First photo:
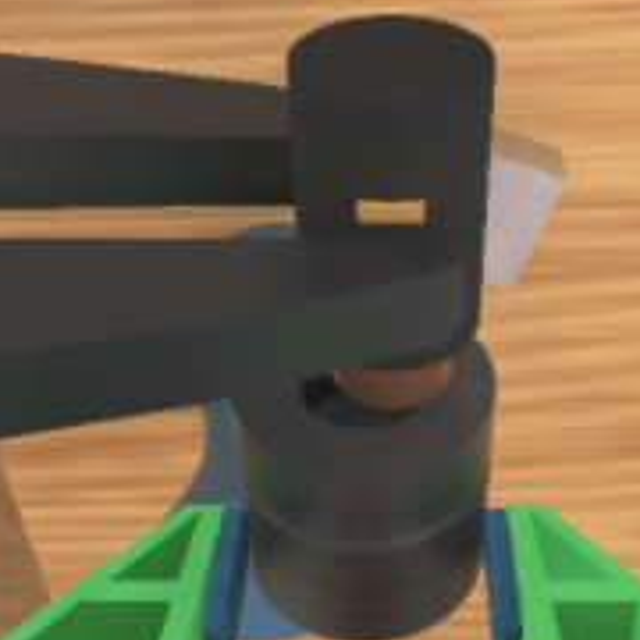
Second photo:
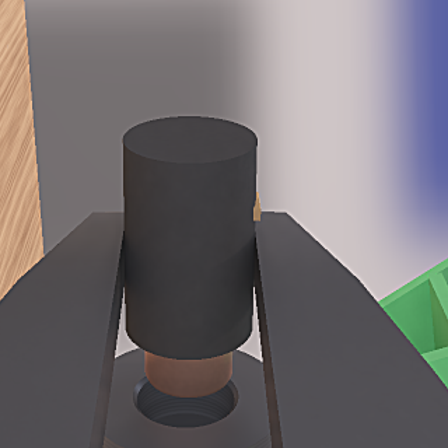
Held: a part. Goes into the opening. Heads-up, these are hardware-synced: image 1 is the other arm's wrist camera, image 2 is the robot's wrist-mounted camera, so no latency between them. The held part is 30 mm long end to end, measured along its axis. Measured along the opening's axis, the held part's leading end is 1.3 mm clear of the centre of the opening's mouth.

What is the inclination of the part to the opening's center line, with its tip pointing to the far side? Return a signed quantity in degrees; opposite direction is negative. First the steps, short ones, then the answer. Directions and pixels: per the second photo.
Tip at (188, 373)
20 mm back along its center line: (189, 219)
If it were straight, that would be at (189, 219)
The difference has a component of 0.0 px to the near side
At about 3.72 px/mm, that's 0.0 / 3.72 = 0.0 mm
Its tail end leans asin(0.0 / 20) = 0° that way
So: 0
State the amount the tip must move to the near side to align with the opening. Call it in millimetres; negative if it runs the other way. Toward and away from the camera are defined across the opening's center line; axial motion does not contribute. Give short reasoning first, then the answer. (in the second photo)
The second photo: tip at (188, 373), opening at (185, 394)
The first photo: tip at (391, 370), opening at (363, 378)
Let g be the gap along the axis, d the offset away from the second photo's camera, and s the offset to the right in the second photo
s ≈ 0.3 mm
In the second photo it looks 2.5 mm out along the axis: 0.83 g + 0.56 d = 2.5
In the first photo it looks 2.4 mm across the axis (right is positive): 1.0 d - 0.03 s = 2.4
Solving: g = 1.4 mm, d = 2.4 mm
So: 2.4
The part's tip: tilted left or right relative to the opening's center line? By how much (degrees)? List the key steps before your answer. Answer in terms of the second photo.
Tip at (188, 373)
20 mm back along its center line: (189, 219)
If it were straight, that would be at (189, 219)
The difference has a component of 0.0 px right
At about 8.74 px/mm, that's 0.0 / 8.74 = 0.0 mm
Its tail end leans asin(0.0 / 20) = 0° that way
So: 0°
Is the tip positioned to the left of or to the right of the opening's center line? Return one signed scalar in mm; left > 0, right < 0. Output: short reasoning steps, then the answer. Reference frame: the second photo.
Tip at (188, 373), opening at (185, 394)
Gap along the axis ≈ 1.3 mm
Pushed straight in, it lands at (188, 383)
Its miss has a component of 2.9 px right
Scale that way ≈ 8.41 px/mm
Offset = 2.9 / 8.41 = 0.3 mm
So: -0.3
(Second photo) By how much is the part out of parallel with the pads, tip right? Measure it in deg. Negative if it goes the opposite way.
0
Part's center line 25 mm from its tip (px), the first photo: (391, 118)
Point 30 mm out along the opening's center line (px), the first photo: (357, 71)
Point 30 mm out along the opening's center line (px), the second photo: (186, 156)
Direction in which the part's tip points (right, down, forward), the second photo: [-0.01, 0.96, 0.27]
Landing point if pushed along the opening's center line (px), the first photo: (391, 381)
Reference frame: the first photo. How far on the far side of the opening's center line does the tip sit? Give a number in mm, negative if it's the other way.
-0.4
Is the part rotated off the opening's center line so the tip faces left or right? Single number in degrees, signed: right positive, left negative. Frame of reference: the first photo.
0
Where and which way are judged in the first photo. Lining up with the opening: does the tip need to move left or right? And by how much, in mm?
Left, 2.4 mm
